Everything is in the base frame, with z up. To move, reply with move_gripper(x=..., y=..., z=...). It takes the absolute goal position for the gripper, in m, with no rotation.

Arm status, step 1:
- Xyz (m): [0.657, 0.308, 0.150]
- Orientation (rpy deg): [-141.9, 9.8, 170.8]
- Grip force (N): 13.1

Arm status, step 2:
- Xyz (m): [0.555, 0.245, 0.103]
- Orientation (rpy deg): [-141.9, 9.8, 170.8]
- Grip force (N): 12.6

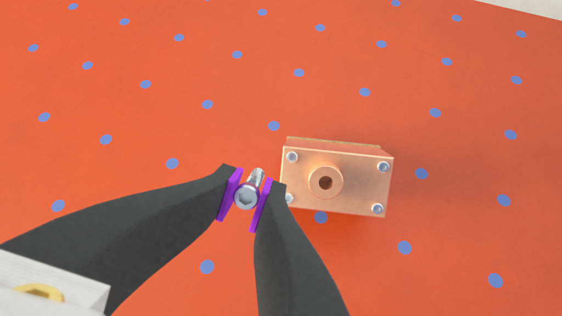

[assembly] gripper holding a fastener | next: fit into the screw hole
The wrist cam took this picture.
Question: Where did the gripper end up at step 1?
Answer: [0.657, 0.308, 0.150]

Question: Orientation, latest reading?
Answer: [-141.9, 9.8, 170.8]
